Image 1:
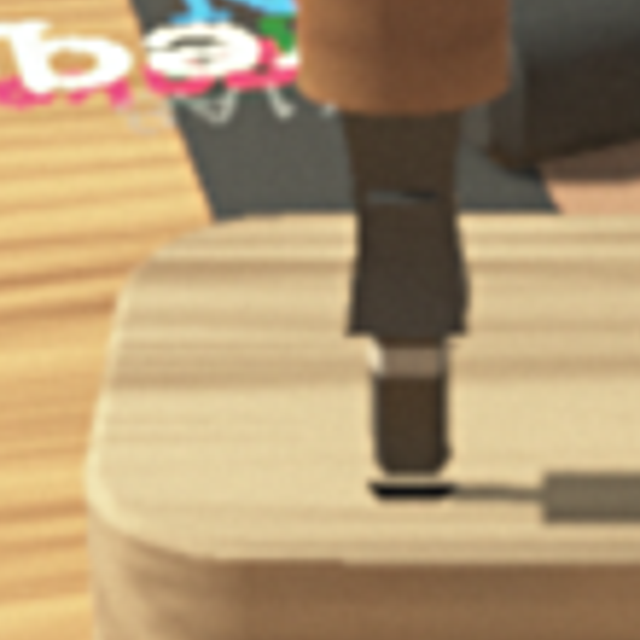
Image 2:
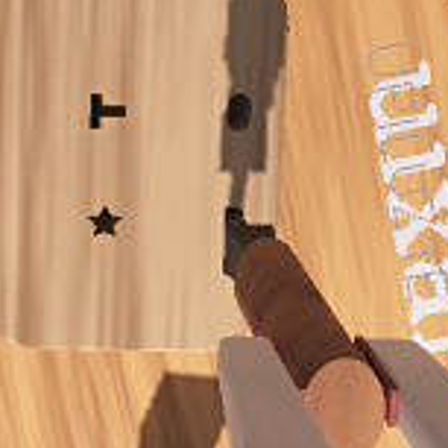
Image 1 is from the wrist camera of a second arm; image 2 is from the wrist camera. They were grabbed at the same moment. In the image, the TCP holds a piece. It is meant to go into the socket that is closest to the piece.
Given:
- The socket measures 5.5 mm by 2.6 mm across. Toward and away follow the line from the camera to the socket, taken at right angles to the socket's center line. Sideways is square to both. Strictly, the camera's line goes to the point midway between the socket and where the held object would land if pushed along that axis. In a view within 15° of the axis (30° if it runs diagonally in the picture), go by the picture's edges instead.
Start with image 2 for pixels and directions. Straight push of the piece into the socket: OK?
Yes. It's lined up and straight, so guide it straight in.
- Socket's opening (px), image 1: (412, 490)
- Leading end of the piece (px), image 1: (411, 468)
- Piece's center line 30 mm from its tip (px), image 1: (402, 27)
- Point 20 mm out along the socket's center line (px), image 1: (406, 202)
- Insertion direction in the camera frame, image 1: [0.02, 0.89, 0.45]
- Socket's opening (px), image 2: (234, 224)
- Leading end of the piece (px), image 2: (235, 227)
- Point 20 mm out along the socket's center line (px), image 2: (256, 264)
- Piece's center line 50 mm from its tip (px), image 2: (302, 342)
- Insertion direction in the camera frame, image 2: [0.02, -0.19, 0.98]
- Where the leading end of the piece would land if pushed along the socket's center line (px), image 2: (234, 224)
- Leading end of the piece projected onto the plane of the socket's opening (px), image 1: (412, 490)

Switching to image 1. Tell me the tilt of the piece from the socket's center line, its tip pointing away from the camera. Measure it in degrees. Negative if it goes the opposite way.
0
